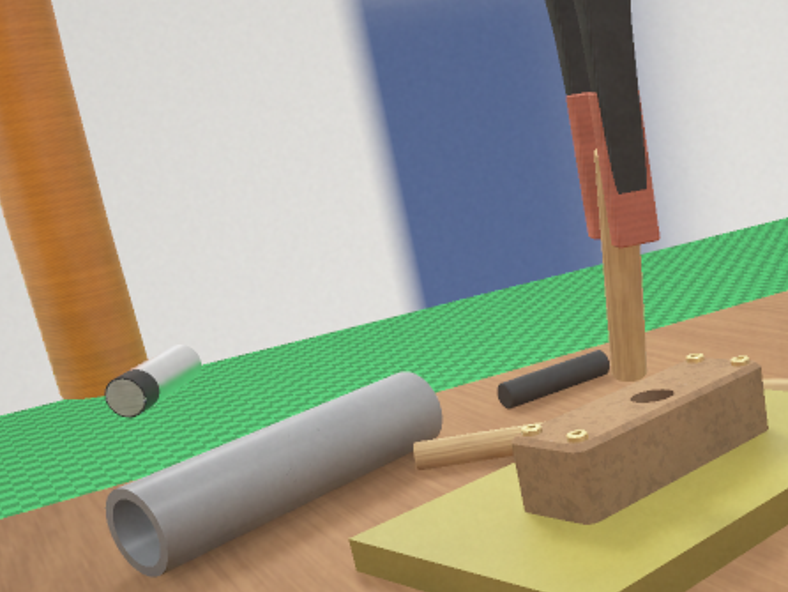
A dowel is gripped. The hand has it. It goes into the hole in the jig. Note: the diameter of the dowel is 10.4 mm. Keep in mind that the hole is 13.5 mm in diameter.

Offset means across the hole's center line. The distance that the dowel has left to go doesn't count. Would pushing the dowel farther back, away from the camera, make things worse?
No
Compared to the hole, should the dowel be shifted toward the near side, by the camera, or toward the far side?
Toward the far side, 8.1 mm.
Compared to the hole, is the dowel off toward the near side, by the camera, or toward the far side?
Toward the near side, 8.1 mm.
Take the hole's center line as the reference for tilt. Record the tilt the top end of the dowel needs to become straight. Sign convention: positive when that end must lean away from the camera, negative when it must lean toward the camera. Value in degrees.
20°
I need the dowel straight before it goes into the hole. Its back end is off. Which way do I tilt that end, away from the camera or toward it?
Away from the camera.
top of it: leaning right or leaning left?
right
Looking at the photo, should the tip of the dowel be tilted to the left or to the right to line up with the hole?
To the right.
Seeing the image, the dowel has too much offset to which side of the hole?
The left
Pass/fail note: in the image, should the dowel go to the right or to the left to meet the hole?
To the right
